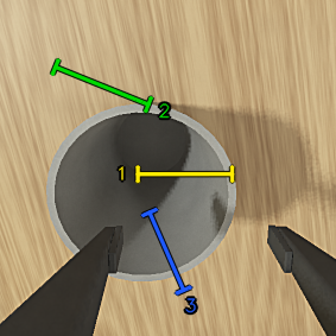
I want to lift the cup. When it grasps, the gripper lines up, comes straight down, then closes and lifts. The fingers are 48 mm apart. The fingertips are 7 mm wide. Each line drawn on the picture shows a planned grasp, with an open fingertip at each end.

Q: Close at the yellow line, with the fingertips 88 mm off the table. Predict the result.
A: It's held firmly, and lifts cleanly.
